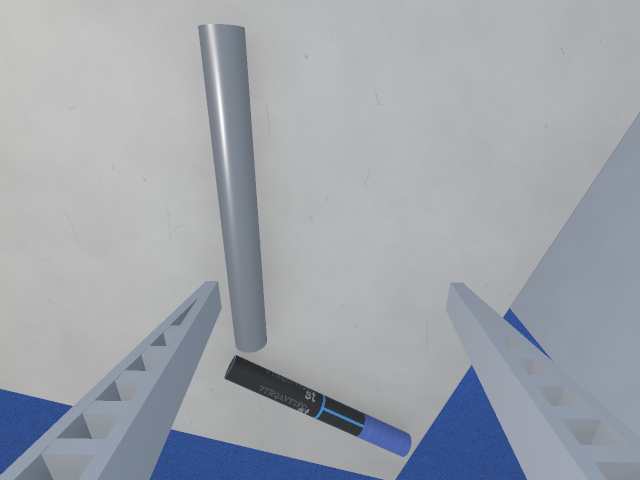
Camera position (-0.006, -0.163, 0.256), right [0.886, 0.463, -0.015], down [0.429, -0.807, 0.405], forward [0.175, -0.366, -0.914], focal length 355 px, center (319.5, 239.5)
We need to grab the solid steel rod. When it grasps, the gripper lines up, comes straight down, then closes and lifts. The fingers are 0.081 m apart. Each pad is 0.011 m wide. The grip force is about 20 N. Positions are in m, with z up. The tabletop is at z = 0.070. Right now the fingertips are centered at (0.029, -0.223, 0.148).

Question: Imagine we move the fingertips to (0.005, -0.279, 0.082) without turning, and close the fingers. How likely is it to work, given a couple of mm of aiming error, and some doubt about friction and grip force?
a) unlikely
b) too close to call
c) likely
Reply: b
